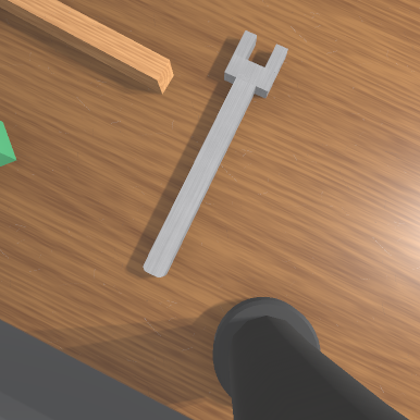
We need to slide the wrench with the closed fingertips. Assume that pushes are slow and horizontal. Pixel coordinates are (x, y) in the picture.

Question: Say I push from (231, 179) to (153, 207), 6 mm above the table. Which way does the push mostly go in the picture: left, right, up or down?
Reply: left

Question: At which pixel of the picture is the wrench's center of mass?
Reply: (216, 144)

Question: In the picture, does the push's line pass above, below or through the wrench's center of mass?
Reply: Below it

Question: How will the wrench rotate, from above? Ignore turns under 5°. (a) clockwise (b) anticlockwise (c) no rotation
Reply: a
